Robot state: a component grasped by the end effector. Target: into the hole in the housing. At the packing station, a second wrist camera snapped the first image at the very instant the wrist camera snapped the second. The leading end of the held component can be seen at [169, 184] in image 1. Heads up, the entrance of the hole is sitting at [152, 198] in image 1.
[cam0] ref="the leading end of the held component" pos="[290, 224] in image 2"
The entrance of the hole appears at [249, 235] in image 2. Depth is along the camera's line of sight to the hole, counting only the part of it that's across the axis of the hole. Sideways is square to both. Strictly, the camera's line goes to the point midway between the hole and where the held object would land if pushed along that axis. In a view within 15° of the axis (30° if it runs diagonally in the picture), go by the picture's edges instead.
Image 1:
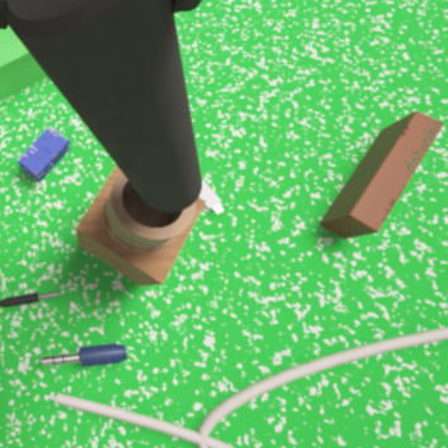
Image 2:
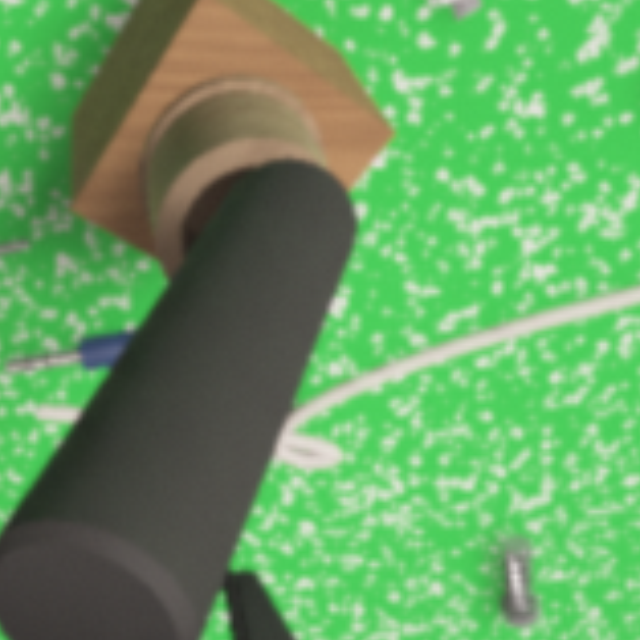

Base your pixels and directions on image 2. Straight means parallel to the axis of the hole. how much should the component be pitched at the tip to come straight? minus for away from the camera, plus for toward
+10°

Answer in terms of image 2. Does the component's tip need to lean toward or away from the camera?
It needs to lean toward the camera.

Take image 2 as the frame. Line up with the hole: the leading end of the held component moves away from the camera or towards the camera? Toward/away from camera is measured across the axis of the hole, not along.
away

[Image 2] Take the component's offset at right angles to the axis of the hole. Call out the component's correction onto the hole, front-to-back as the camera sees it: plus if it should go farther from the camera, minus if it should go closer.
+1.8 mm

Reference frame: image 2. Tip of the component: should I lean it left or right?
Left.

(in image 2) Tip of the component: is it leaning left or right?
Right.

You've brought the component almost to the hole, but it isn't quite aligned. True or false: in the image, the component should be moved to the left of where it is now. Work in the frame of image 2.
True

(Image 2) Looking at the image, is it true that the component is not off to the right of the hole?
No
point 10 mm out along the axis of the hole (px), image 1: [156, 192]
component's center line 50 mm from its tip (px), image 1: [151, 145]
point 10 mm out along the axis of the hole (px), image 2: [255, 254]
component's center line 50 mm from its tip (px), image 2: [234, 330]
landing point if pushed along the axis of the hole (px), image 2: [285, 211]
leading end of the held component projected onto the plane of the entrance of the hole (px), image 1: [166, 188]

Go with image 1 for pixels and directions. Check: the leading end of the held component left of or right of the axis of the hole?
right

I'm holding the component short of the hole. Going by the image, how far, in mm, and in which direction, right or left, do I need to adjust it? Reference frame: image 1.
8.0 mm, left
